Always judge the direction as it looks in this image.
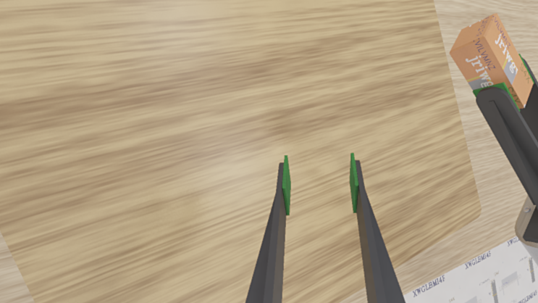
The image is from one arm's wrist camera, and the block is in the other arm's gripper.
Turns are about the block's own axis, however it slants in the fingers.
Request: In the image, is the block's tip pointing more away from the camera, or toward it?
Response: toward
